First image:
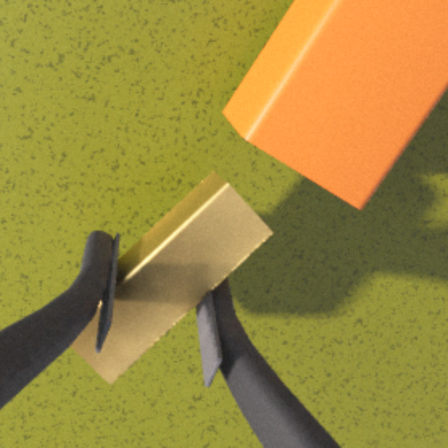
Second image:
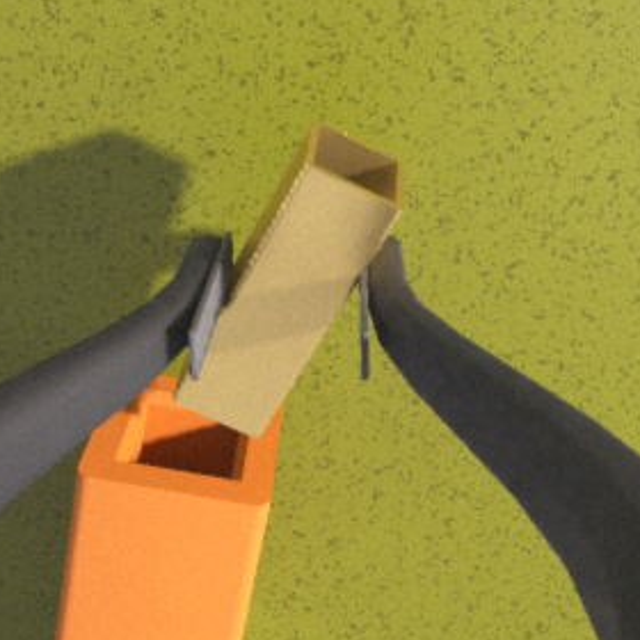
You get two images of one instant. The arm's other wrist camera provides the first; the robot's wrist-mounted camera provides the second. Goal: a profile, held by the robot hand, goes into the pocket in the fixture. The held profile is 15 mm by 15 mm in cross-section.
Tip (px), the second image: (224, 388)
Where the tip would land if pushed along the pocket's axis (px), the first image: (274, 152)
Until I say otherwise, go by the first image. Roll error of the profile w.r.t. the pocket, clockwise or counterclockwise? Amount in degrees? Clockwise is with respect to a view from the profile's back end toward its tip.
0°
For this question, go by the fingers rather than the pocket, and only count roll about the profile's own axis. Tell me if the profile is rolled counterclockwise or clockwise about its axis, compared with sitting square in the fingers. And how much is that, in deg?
Clockwise, 3°
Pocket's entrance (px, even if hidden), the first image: (287, 157)
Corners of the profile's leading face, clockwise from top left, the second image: (190, 340), (272, 376), (260, 440), (170, 401)
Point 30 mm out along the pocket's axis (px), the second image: (216, 273)
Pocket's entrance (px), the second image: (188, 432)
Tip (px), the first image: (242, 201)
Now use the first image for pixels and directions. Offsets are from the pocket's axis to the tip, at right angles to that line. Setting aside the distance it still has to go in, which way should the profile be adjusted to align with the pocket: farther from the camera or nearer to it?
Farther
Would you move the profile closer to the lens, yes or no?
No
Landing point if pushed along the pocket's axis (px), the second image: (212, 454)
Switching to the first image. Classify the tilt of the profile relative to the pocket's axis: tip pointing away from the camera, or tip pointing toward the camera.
Away
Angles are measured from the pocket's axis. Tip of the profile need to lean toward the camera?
Yes
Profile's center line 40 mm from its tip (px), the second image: (338, 194)
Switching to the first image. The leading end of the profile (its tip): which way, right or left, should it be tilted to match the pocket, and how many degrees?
Left, 13°
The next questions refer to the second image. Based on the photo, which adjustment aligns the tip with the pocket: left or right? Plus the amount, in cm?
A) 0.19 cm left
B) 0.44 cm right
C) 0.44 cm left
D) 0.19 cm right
C
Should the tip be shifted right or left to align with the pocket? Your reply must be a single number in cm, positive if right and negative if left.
-0.44
